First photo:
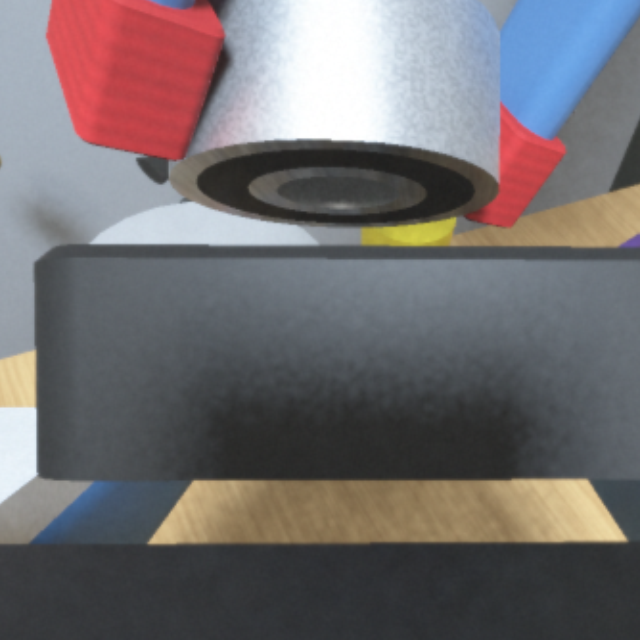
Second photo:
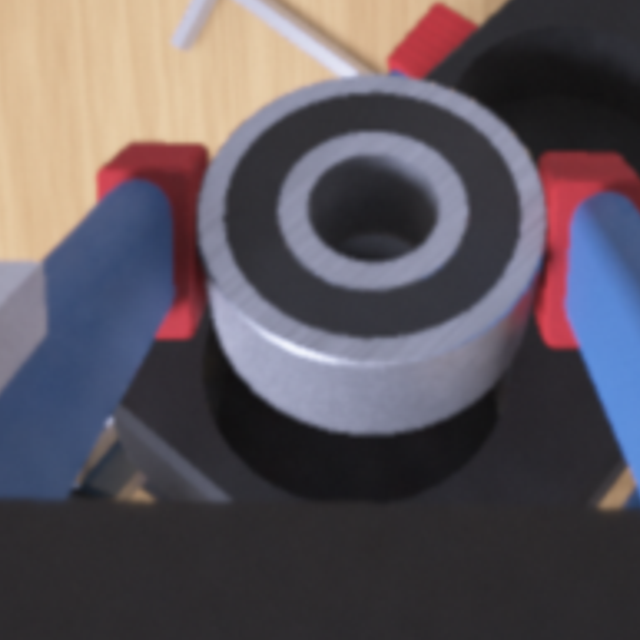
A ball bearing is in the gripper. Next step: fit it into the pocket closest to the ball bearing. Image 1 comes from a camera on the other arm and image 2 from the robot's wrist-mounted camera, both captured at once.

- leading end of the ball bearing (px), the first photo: (338, 193)
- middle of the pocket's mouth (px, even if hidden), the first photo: (346, 284)
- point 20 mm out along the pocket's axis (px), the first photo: (345, 115)
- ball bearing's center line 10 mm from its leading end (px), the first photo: (338, 113)
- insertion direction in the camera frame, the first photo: [0.00, 1.00, 0.03]
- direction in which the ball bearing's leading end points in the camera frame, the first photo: [0.00, 1.00, 0.03]
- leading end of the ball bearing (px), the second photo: (372, 285)
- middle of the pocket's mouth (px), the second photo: (357, 357)
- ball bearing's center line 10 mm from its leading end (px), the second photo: (373, 244)
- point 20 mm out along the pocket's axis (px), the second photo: (357, 281)
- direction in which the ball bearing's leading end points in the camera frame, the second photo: [-0.05, 0.56, 0.83]
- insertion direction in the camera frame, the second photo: [-0.05, 0.56, 0.83]
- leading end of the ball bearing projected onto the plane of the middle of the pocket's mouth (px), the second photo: (372, 330)
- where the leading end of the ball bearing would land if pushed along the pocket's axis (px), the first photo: (339, 288)
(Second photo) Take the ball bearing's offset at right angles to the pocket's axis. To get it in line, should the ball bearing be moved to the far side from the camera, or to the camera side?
To the camera side, 4 mm.
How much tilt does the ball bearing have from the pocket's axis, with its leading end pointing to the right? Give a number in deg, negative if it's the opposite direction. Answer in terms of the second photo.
0
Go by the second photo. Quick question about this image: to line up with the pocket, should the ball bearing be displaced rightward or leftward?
It should be displaced leftward.
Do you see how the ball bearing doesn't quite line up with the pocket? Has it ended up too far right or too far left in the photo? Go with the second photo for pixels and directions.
It's ended up too far right.
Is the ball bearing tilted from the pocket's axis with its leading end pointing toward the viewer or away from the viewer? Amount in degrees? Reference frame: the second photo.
0°
